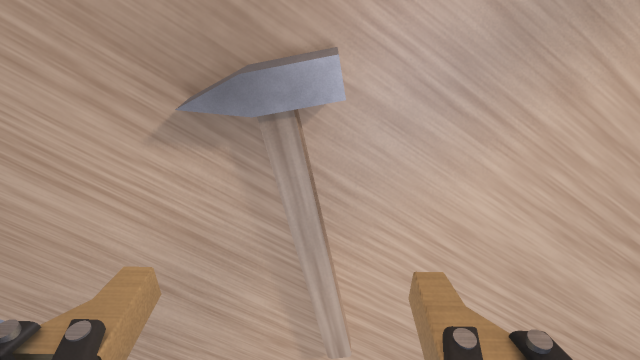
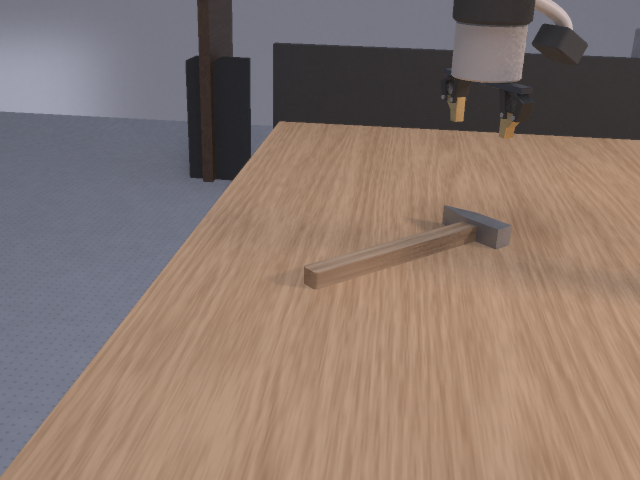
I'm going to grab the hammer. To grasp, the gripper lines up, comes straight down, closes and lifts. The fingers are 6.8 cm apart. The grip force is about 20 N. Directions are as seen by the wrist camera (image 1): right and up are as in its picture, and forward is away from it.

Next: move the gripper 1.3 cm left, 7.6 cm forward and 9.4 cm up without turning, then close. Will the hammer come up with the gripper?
No

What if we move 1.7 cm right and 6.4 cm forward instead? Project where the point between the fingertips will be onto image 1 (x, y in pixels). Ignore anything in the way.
[336, 241]

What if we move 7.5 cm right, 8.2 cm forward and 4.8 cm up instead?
[449, 140]
